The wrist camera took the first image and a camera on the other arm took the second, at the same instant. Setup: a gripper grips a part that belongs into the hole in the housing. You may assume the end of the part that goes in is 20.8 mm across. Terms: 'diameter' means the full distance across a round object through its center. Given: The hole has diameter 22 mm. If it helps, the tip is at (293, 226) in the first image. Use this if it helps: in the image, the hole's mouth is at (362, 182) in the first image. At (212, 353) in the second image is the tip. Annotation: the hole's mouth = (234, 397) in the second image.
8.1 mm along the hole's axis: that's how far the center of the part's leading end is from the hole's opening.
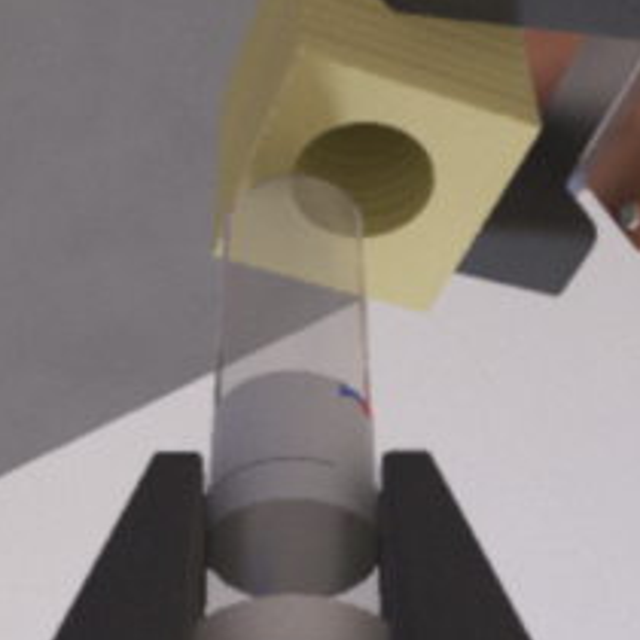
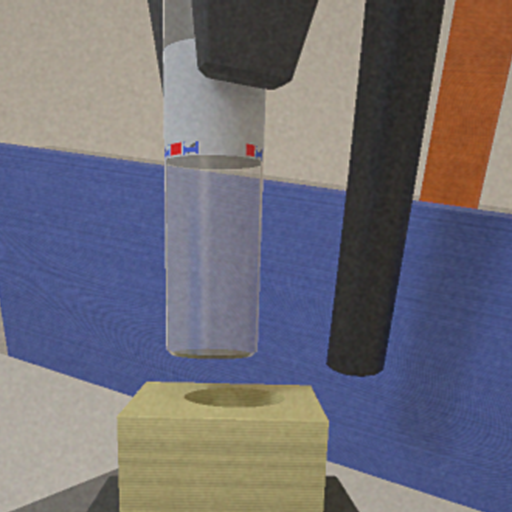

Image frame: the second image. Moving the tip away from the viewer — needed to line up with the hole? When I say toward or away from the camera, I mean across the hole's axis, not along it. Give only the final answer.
No

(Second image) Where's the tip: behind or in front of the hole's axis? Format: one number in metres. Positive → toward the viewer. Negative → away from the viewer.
-0.009
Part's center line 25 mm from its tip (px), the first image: (292, 344)
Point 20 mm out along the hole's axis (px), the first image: (367, 269)
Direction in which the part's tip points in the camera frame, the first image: [0.00, -0.74, 0.67]
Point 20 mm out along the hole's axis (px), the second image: (236, 302)
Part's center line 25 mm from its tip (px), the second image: (213, 237)
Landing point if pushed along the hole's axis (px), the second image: (211, 388)
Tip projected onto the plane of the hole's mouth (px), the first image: (293, 192)
